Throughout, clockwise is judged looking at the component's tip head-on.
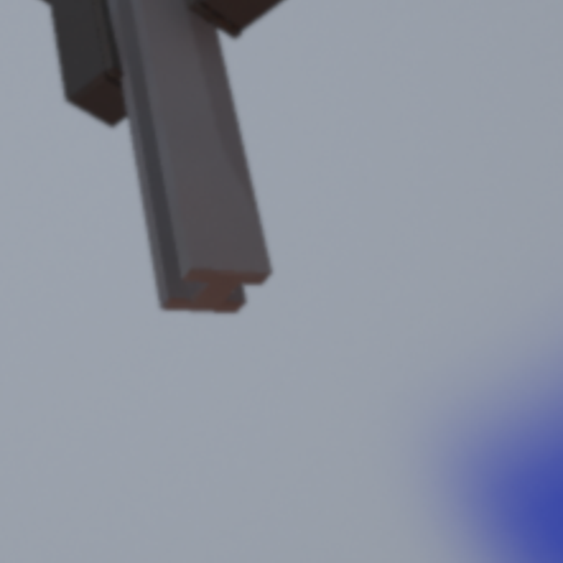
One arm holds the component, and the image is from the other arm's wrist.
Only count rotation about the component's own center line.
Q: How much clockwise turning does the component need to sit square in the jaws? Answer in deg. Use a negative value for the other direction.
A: +28.5
